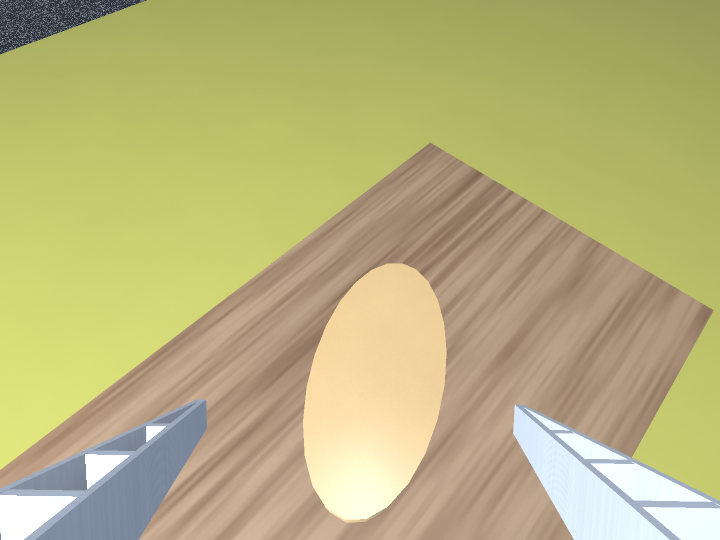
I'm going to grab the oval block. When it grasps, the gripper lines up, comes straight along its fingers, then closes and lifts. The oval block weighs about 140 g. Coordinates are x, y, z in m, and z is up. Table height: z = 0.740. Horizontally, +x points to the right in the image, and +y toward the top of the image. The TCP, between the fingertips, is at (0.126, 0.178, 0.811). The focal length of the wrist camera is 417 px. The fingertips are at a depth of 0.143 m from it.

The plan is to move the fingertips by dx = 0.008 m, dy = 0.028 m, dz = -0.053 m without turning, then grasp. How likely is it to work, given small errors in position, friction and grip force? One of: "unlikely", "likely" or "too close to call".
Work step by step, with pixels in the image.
Open fingertips: (267, 382) and (484, 386)
Their height above the table: 0.019 m
Way in: clear.
The fingers overlap it by 0.012 m from their tips.
Width at the pads: 0.065 m
Once gripped, the pads press on it about 5° from head-on.
Weight: about 140 g
Center of mass: (377, 378)
The pads can hold that.
Answer: likely

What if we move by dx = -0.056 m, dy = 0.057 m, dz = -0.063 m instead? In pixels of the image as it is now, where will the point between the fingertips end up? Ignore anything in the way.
(256, 337)
